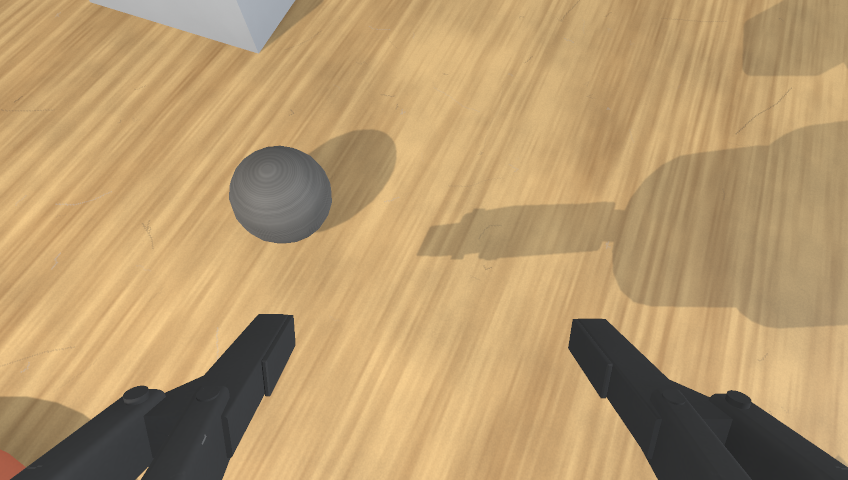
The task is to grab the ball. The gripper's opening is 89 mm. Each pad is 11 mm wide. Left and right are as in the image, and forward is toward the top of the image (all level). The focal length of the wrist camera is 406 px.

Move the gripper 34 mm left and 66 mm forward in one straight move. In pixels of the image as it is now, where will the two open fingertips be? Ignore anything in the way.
[225, 152] and [459, 158]

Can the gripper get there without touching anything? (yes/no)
yes

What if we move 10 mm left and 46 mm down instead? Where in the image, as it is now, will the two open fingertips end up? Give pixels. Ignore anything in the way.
[297, 348] and [506, 350]

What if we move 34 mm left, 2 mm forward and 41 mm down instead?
[237, 340] and [452, 343]

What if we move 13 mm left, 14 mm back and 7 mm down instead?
[254, 376] and [528, 378]

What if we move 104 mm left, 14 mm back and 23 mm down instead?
[6, 381] and [264, 383]

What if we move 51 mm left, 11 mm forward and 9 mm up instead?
[122, 288] and [414, 292]

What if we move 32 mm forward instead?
[305, 238] and [557, 243]
